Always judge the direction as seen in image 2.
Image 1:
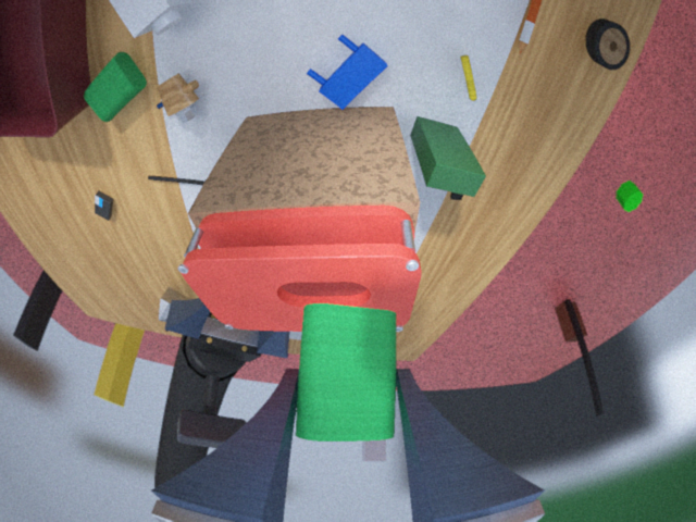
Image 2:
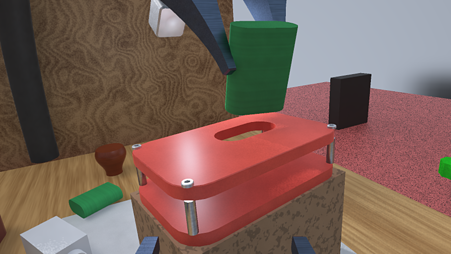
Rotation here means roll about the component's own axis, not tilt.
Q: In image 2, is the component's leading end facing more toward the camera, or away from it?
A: away
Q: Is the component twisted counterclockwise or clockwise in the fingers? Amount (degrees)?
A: clockwise, 16°
